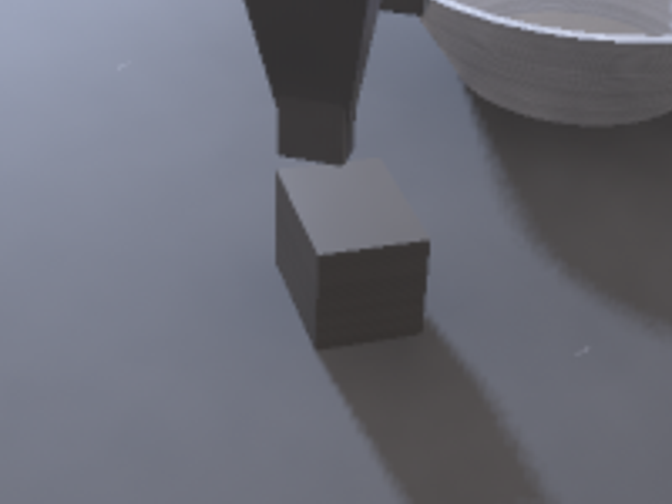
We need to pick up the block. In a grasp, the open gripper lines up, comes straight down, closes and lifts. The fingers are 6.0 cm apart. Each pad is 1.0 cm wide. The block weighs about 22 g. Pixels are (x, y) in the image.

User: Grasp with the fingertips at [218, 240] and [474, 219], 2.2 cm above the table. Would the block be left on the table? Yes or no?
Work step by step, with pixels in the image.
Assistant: Way in: clear.
The fingers overlap it by 0.5 cm from their tips.
Width at the pads: 2.6 cm
Once gripped, the pads press on it head-on.
Weight: about 22 g
Center of mass: [348, 251], 0.4 cm horizontally from the middle of where it's gripped
The pads can hold that.
Answer: No
